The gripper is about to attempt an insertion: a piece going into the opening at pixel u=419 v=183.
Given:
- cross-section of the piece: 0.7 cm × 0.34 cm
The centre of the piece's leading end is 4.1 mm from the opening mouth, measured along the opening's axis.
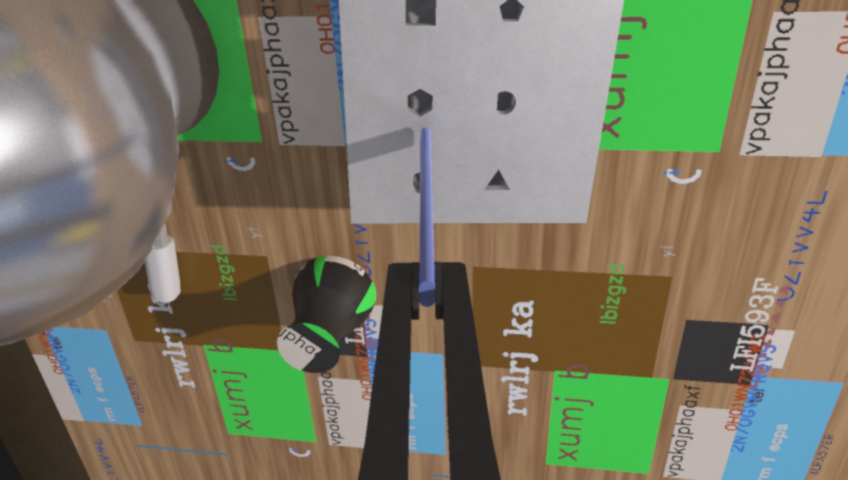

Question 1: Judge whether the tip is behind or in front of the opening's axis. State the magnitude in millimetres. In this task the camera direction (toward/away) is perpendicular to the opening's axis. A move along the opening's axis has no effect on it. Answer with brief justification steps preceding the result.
Tip at (425, 137), opening at (419, 183)
Gap along the axis ≈ 4.1 mm
Pushed straight in, it lands at (425, 132)
Its miss has a component of 49.7 px toward the viewer
Scale that way ≈ 2.71 px/mm
Offset = 49.7 / 2.71 = 18.3 mm
Answer: In front, 18.3 mm
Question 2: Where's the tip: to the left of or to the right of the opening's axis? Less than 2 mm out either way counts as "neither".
Right
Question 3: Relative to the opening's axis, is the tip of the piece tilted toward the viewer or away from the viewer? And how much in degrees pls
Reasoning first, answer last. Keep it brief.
If it were straight, the piece would be seen about 22° from end-on
It's seen about 24° from end-on
Its tail end leans 24 - 22 = 2° away from the viewer, so its tip points toward the viewer
Answer: Toward, 2°
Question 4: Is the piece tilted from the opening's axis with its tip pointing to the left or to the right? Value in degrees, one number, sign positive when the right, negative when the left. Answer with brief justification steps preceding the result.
Tip at (425, 137)
50 mm back along its center line: (426, 216)
If it were straight, that would be at (430, 209)
The difference has a component of 5.0 px to the left
At about 3.86 px/mm, that's 5.0 / 3.86 = 1.3 mm
Its tail end leans asin(1.3 / 50) = 1° that way, so its tip points to the right
Answer: 1
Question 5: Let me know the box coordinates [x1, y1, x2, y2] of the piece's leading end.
[420, 127, 430, 147]
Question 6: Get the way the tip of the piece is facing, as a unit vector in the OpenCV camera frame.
[0.00, -0.55, 0.84]
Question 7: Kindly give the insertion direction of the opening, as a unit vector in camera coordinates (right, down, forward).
[-0.03, -0.52, 0.86]
